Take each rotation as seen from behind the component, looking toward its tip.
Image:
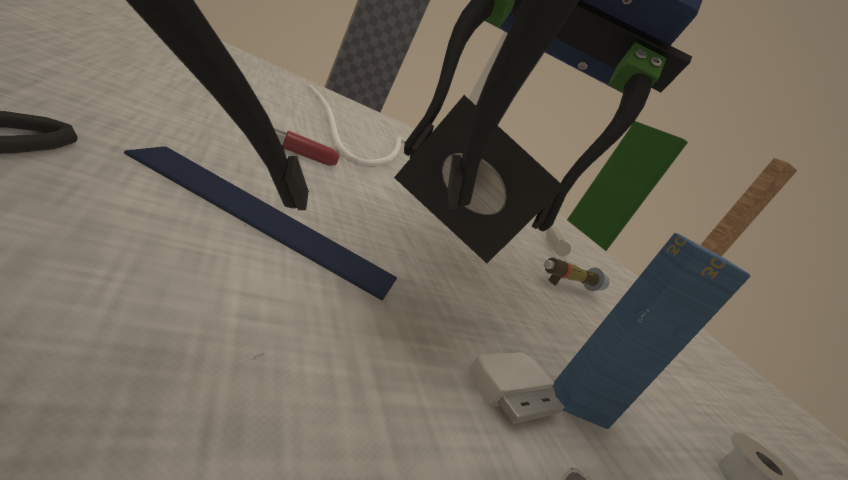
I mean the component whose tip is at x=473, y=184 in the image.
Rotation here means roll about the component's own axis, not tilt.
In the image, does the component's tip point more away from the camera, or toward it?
Toward
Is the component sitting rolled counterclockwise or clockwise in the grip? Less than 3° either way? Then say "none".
Counterclockwise
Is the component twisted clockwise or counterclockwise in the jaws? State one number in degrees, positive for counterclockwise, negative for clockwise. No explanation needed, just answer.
13.2
